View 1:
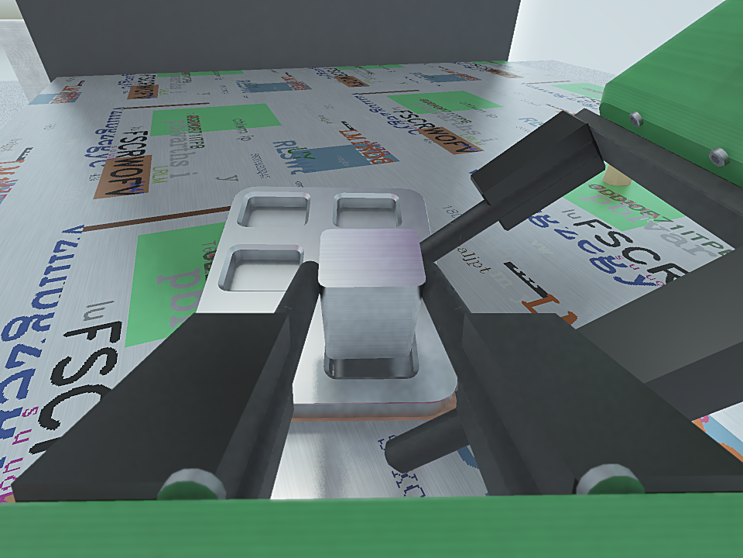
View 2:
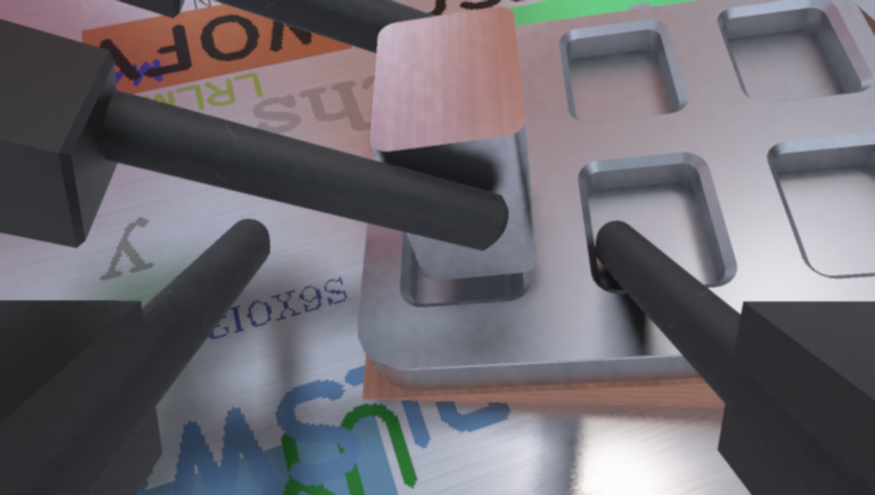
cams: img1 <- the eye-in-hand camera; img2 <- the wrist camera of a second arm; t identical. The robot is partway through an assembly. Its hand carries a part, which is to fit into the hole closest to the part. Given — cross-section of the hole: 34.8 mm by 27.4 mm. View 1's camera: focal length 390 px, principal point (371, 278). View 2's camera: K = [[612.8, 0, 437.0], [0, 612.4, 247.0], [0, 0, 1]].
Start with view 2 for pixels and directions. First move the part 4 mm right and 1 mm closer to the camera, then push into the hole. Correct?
Not yet. That move goes the wrong way. Move the part 4 mm left and 1 mm closer to the camera. Then push it straight in.
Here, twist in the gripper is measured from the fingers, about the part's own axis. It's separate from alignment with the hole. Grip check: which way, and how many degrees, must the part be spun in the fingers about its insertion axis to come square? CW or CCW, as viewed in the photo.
CW 2°
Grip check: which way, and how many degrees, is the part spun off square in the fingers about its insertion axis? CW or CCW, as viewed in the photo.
CCW 2°
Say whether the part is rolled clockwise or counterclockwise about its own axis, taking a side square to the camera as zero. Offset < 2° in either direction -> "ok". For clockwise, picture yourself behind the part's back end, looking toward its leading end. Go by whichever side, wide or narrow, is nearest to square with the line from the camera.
Clockwise
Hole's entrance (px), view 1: (371, 344)
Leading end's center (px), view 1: (367, 330)
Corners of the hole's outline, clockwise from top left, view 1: (331, 318), (409, 318), (415, 374), (328, 374)
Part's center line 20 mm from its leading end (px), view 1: (368, 300)
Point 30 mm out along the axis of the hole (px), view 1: (373, 301)
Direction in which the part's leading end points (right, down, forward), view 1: [-0.03, 0.66, 0.75]
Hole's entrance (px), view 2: (464, 234)
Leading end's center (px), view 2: (476, 215)
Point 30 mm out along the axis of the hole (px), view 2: (443, 155)
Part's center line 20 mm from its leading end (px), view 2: (464, 161)
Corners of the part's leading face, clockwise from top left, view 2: (423, 168), (526, 155), (539, 271), (421, 281)
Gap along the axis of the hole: 5 mm
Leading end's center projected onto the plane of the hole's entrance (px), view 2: (479, 228)
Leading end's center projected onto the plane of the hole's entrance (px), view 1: (367, 337)
